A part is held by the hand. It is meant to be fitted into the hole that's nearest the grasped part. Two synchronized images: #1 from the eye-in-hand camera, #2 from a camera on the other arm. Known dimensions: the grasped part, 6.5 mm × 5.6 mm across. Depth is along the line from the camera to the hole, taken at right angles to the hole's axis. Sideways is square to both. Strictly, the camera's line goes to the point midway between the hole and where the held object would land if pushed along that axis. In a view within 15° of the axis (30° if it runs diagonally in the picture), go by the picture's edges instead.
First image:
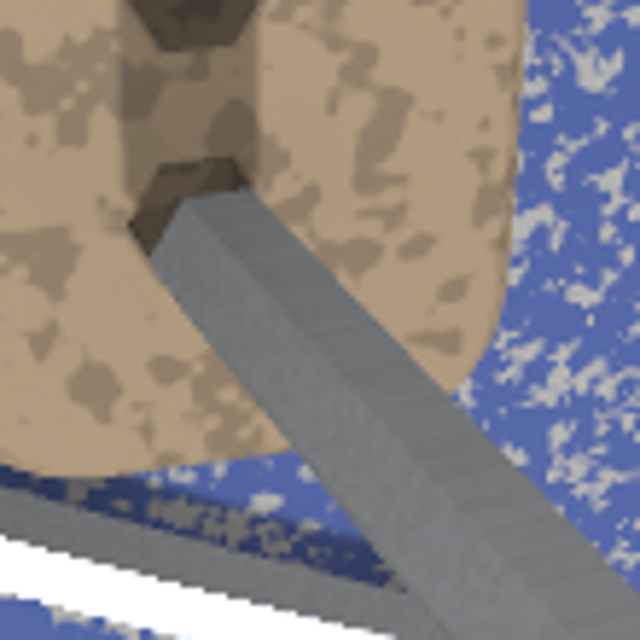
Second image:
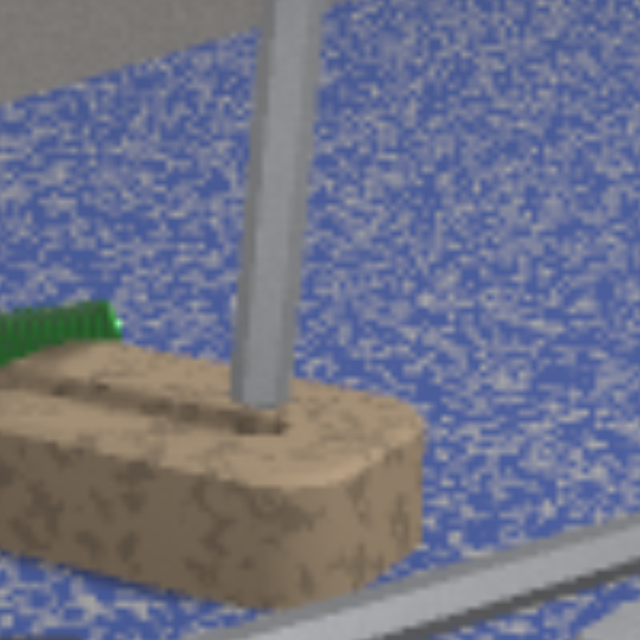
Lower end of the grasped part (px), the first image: [211, 245]
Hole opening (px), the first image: [198, 221]
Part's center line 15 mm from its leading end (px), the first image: [352, 405]
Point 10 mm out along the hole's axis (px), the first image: [257, 323]
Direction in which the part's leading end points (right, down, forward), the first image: [-0.26, -0.31, 0.91]
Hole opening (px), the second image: [259, 425]
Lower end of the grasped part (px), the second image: [259, 403]
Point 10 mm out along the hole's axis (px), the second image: [260, 335]
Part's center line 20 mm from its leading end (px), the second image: [275, 216]
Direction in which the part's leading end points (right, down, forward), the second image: [-0.11, 0.98, 0.15]
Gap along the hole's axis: 2.5 mm
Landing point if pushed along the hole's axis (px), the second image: [258, 425]
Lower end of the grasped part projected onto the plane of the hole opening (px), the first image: [198, 221]

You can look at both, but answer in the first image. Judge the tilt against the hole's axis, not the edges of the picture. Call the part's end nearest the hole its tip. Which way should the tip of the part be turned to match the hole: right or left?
Right

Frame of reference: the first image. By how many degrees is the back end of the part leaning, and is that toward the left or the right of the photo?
6°, toward the right.
